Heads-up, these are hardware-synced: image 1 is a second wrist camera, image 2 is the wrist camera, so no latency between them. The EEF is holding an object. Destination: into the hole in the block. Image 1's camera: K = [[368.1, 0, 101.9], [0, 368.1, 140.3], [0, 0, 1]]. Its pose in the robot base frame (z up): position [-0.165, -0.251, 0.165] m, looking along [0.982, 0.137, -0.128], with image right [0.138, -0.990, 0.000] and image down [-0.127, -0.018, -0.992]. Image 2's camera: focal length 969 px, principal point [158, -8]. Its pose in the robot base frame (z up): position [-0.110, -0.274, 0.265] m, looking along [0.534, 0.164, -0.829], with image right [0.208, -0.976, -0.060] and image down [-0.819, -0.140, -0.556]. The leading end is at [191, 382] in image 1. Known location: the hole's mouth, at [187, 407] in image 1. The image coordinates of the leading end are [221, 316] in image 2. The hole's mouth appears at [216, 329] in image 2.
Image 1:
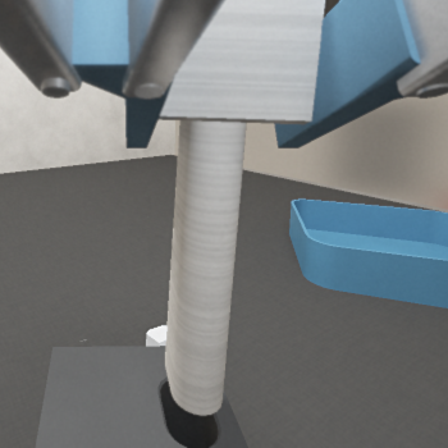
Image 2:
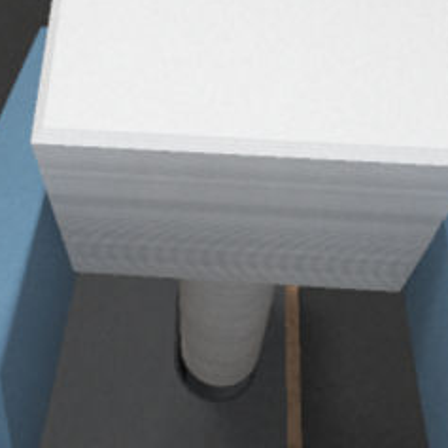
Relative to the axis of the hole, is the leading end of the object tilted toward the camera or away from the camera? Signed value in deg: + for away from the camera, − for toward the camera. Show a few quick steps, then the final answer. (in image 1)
Leading end at [191, 382]
50 mm back along its center line: [202, 227]
If it were straight, that would be at [196, 226]
The difference has a component of 0.3 px toward the camera
At about 1.2 px/mm, that's 0.3 / 1.2 = 0.2 mm
Its top leans asin(0.2 / 50) = 0° that way
=> 0
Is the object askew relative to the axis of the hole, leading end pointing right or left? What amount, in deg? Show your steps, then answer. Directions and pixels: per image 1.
Leading end at [191, 382]
50 mm back along its center line: [202, 227]
If it were straight, that would be at [196, 226]
The difference has a component of 6.2 px right
At about 3.57 px/mm, that's 6.2 / 3.57 = 1.7 mm
Its top leans asin(1.7 / 50) = 2° that way, so its leading end points left
=> left, 2°
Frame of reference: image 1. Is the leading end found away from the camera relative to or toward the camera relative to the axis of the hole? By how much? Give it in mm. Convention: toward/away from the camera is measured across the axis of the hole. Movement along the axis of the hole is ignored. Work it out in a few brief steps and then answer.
Image 1: leading end at [191, 382], hole at [187, 407]
Image 2: leading end at [221, 316], hole at [216, 329]
Let g be the gap along the axis, d the offset away from image 1's camera, and s the offset to the right in image 1
s ≈ 0.9 mm
In image 1 it looks 6.7 mm out along the axis: 0.74 g + 0.67 d = 6.7
In image 2 it looks 2.2 mm out along the axis: 0.25 g + 0.91 d - 0.32 s = 2.2
Solving: g = 8.8 mm, d = 0.3 mm
=> away, 0.3 mm
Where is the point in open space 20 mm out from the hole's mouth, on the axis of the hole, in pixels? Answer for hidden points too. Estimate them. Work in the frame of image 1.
[189, 348]
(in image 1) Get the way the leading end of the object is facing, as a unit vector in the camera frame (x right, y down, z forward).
[-0.03, 0.99, 0.14]
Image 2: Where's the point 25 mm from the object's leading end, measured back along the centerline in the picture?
[224, 277]
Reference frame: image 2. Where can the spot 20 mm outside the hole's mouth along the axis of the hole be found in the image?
[215, 299]
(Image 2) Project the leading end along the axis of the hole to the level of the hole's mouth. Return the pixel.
[221, 329]
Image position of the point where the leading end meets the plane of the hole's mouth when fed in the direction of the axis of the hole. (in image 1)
[190, 407]
